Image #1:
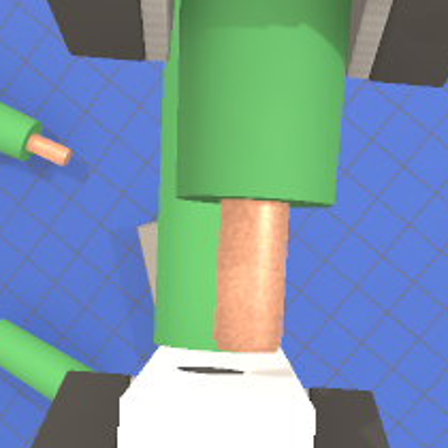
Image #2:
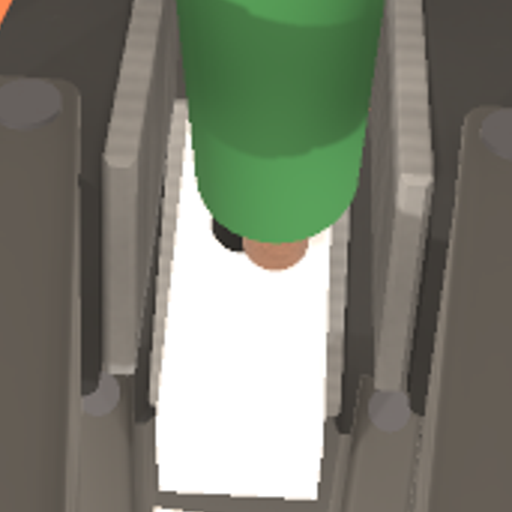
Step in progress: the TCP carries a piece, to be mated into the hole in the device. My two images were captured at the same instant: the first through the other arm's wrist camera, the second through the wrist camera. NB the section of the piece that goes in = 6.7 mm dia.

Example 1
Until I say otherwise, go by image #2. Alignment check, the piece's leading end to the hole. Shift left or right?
Left
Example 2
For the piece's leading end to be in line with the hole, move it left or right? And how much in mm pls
Left, 3.3 mm
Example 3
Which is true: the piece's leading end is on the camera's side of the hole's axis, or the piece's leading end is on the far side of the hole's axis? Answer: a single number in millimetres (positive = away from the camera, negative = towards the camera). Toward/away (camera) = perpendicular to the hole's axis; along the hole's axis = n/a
-3.9
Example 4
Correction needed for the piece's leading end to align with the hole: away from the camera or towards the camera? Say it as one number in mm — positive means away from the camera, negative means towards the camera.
+3.9
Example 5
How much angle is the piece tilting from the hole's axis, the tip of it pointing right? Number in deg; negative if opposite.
+1
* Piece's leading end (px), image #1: [247, 350]
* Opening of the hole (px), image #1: [210, 370]
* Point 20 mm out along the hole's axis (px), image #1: [224, 172]
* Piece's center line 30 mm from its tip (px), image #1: [263, 42]
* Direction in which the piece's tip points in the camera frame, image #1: [-0.05, 1.00, 0.03]
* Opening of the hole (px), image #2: [244, 222]
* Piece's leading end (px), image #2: [275, 245]
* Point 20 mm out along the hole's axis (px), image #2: [246, 118]
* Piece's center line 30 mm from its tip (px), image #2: [278, 76]
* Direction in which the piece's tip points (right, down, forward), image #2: [-0.03, 0.68, 0.73]
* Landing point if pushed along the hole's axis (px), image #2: [275, 257]
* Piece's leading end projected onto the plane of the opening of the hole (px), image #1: [245, 376]
